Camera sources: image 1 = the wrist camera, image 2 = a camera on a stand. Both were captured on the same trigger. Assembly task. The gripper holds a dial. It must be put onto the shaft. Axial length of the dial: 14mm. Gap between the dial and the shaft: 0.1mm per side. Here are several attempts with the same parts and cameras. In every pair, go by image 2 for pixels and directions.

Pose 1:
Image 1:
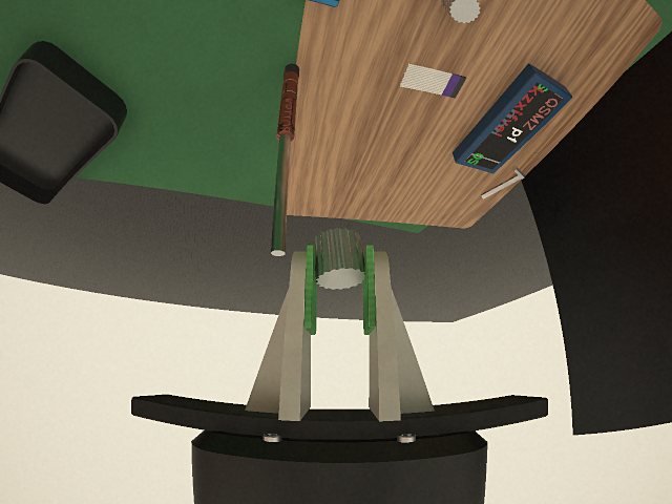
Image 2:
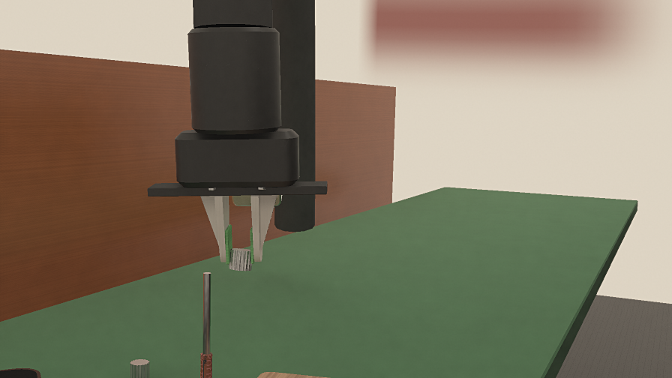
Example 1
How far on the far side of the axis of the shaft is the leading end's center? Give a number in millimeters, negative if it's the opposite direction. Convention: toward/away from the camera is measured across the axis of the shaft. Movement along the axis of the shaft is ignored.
7.1
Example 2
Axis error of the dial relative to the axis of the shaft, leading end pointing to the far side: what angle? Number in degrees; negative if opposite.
-5

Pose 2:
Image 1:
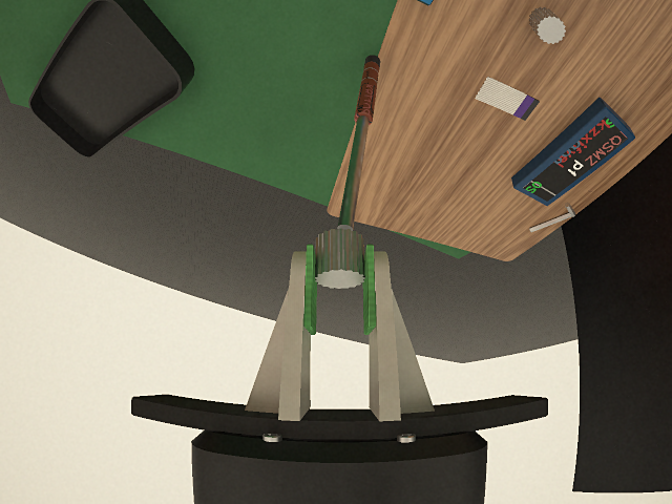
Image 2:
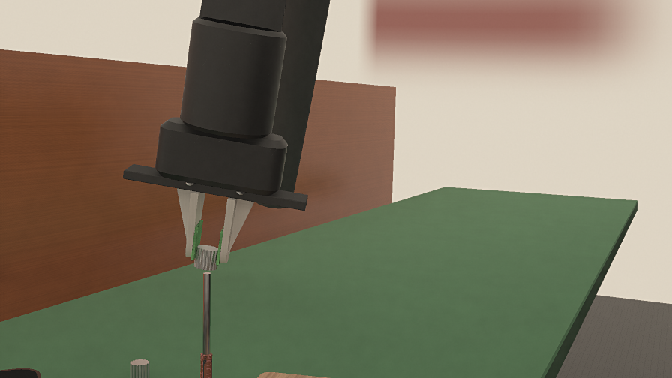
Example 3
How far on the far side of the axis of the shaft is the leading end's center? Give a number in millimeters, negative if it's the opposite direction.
-0.6
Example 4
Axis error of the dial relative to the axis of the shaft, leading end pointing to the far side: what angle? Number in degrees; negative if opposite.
2

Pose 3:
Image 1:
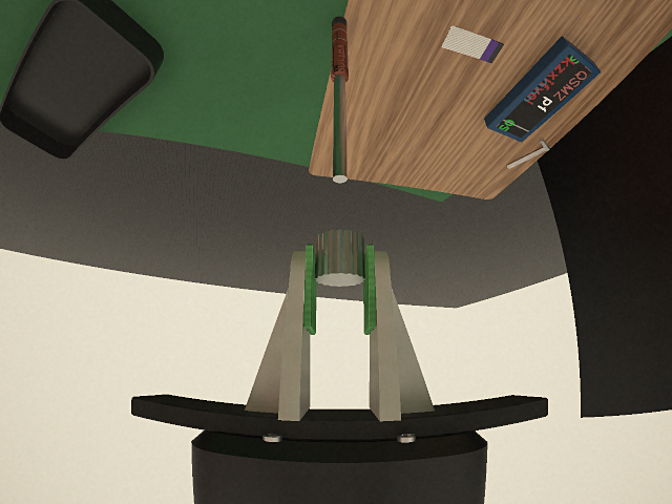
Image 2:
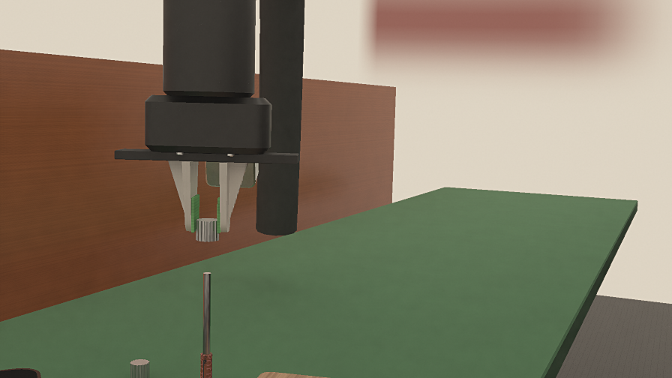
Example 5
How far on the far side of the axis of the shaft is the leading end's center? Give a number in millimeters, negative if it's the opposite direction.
0.0
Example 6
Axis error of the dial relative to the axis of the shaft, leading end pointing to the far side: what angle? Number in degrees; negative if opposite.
0

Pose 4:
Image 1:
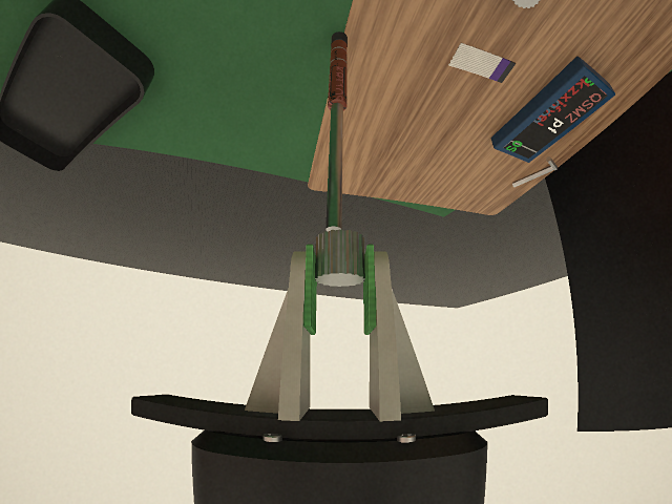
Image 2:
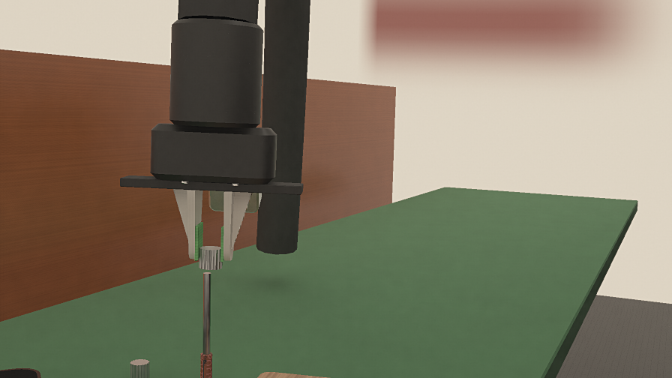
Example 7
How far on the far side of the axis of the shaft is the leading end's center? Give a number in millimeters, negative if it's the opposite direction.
0.3
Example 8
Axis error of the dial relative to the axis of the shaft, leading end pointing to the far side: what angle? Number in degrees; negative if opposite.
0

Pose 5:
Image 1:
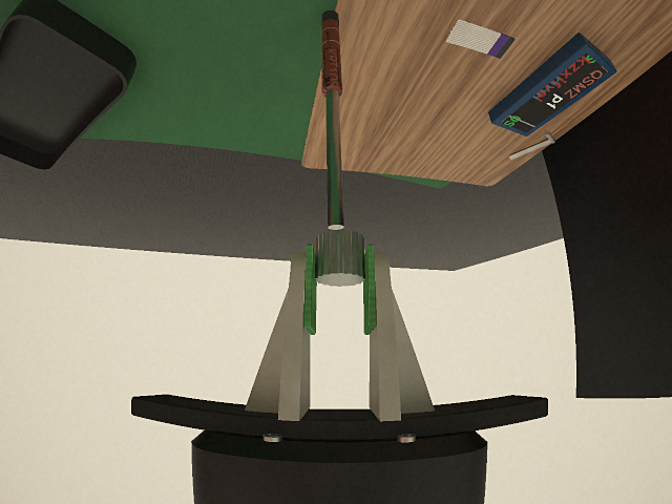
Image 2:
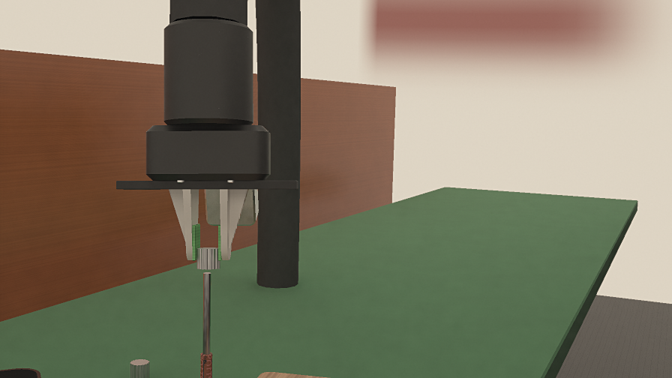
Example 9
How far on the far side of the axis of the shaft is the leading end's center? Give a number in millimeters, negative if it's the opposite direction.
-1.6
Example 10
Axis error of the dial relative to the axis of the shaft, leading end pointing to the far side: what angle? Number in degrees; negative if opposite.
-7

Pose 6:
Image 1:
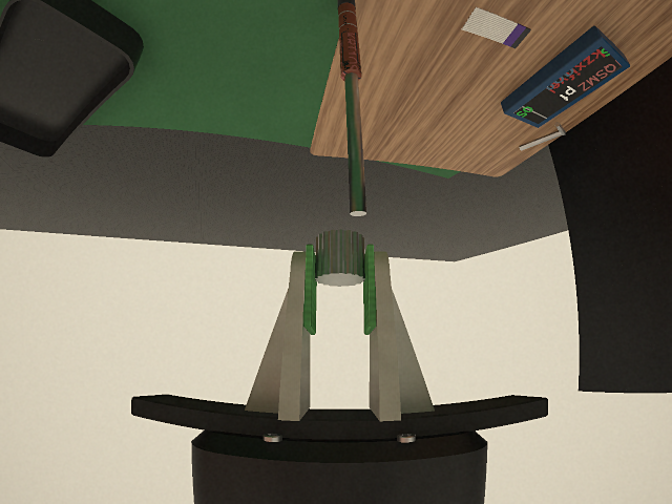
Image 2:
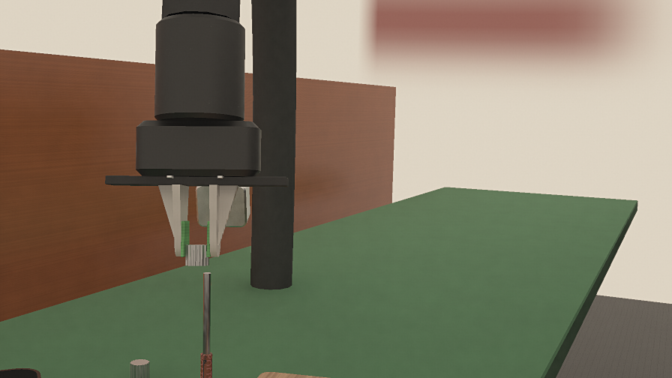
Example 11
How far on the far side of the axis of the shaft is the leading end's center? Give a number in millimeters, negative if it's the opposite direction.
-4.9
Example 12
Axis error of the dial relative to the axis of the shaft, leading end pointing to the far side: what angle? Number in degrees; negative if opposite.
-9
